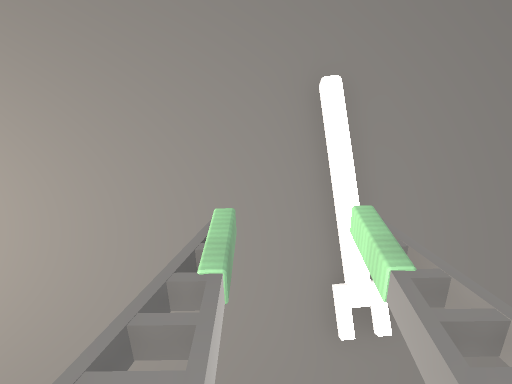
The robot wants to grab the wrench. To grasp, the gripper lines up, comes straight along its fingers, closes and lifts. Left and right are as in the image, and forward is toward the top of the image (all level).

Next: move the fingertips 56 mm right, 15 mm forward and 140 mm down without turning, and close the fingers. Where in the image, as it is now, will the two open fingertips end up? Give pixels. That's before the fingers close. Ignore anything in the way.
(327, 208) and (380, 207)

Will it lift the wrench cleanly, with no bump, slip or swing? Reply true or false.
true
